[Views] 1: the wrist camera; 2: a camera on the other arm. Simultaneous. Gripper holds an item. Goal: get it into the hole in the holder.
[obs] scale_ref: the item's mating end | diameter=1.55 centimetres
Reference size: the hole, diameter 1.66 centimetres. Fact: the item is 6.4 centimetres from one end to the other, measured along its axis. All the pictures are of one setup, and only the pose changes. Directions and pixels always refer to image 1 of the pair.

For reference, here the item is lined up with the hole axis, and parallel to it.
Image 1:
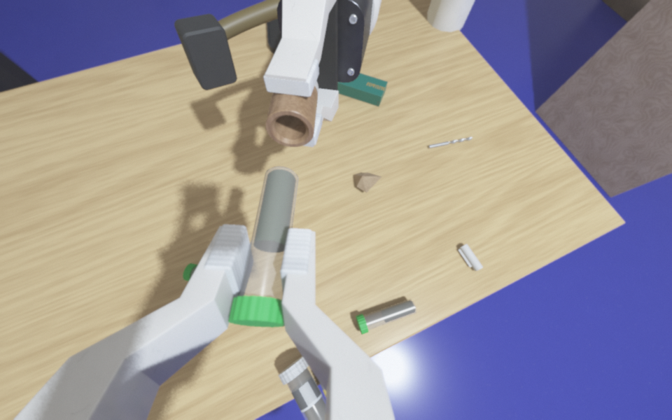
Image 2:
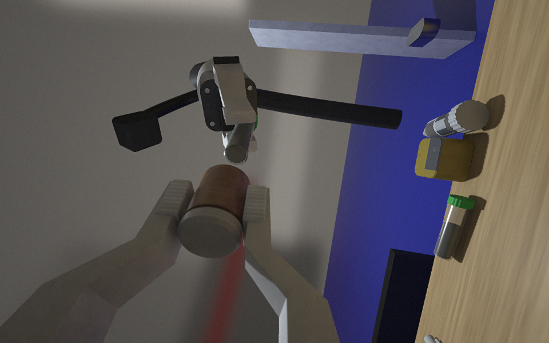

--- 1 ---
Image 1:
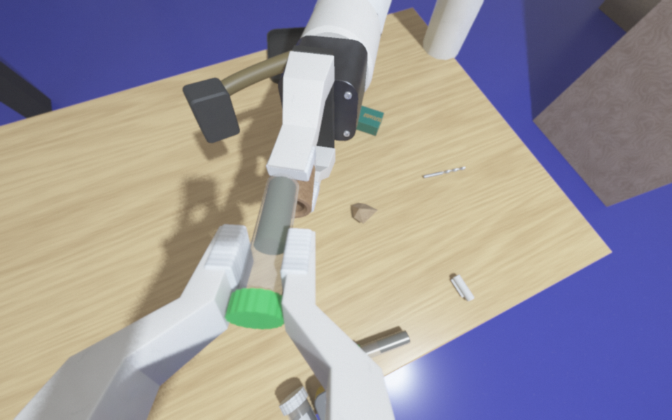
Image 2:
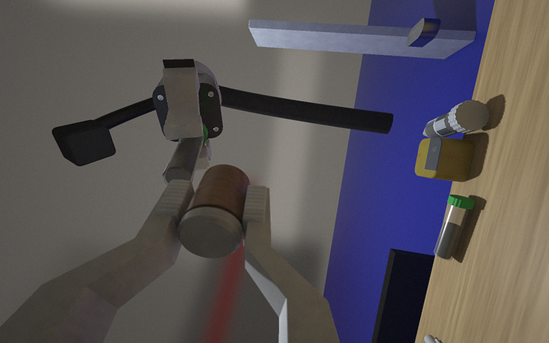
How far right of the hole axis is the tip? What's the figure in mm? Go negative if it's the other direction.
-5.2
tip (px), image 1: (283, 183)

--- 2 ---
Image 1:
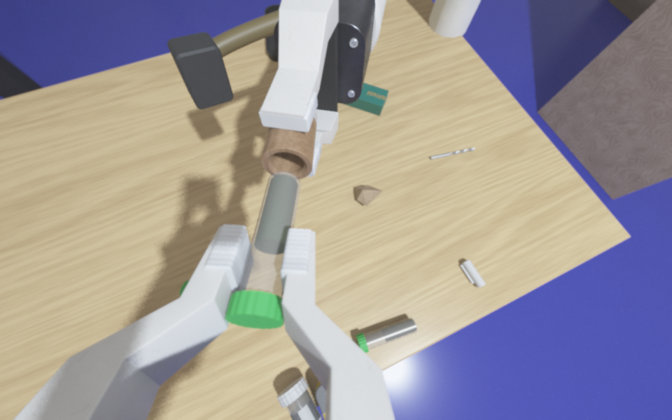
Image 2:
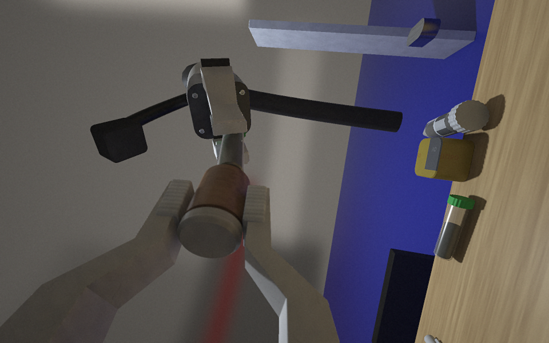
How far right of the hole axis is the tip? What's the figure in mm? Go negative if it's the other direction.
0.2
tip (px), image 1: (284, 181)

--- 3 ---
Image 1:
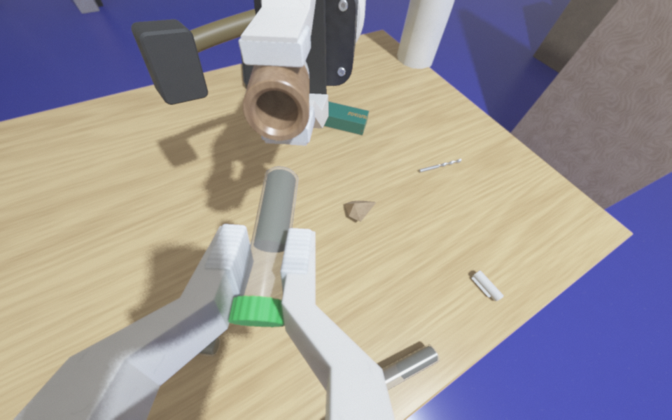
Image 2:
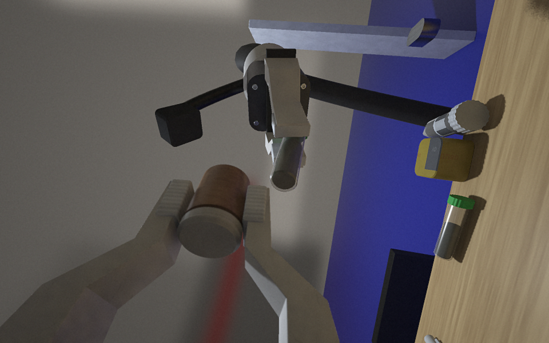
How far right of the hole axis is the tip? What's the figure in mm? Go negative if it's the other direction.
5.0
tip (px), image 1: (282, 175)
